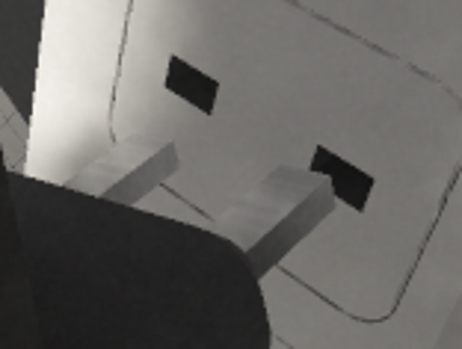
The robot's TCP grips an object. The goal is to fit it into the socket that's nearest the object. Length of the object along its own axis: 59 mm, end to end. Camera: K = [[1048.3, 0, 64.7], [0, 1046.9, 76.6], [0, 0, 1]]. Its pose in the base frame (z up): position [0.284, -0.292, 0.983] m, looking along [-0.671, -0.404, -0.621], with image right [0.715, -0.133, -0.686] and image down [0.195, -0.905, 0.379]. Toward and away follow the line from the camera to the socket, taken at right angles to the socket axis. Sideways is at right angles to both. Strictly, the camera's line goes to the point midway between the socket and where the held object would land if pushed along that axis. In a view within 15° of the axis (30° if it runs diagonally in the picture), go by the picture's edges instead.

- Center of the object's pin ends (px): [230, 164]
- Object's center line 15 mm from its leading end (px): [146, 232]
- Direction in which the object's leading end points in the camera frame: [0.69, -0.44, 0.57]
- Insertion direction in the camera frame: [0.69, -0.38, 0.62]
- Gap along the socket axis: 7.3 mm
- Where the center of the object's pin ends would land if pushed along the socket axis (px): [265, 138]
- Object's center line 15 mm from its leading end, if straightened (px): [148, 224]
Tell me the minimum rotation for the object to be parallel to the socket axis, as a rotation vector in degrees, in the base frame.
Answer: [-4, 1, 0]
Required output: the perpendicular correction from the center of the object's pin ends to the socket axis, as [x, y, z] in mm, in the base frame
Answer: [-0.5, 1.1, 0.0]
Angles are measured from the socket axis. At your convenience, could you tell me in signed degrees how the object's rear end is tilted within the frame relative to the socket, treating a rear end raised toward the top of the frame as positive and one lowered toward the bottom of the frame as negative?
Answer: -2°
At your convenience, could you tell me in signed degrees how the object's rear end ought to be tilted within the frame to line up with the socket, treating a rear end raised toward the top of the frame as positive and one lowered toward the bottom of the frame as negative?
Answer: +2°
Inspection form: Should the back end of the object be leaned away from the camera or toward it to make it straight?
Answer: The back end should be leaned 4° toward the camera.
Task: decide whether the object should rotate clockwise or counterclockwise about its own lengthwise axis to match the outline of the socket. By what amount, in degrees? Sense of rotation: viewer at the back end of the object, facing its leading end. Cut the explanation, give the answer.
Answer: Clockwise, 25°
